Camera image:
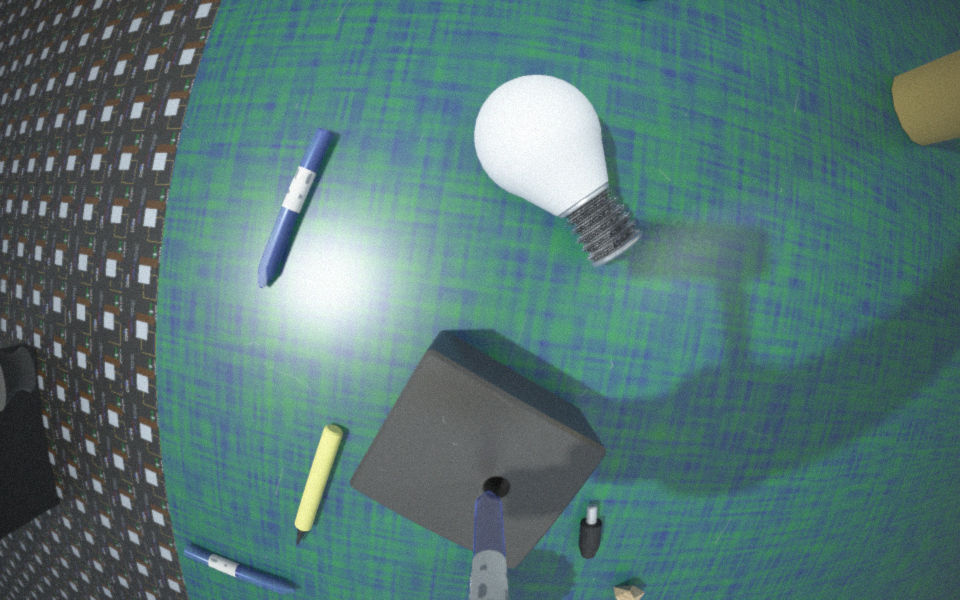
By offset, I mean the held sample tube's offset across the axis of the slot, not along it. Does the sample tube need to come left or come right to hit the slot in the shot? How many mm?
Right, 3.1 mm
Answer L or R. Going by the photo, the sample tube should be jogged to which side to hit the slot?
R
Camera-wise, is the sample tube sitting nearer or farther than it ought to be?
nearer
